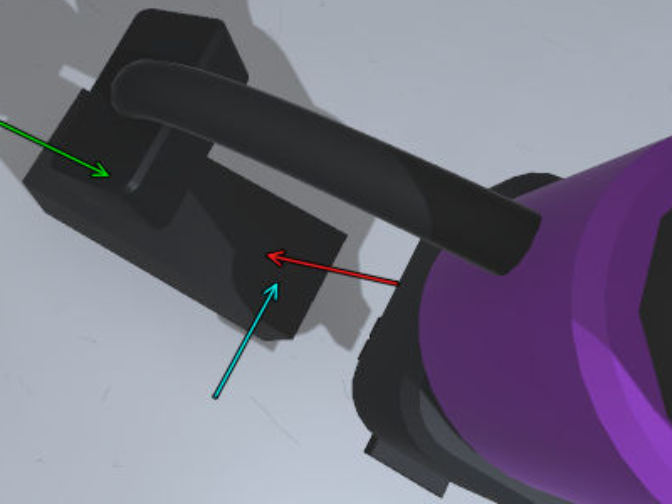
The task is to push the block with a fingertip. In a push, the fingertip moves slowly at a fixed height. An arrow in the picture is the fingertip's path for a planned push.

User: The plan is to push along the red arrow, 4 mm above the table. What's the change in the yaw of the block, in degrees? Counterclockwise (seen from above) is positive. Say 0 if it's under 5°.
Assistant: 0
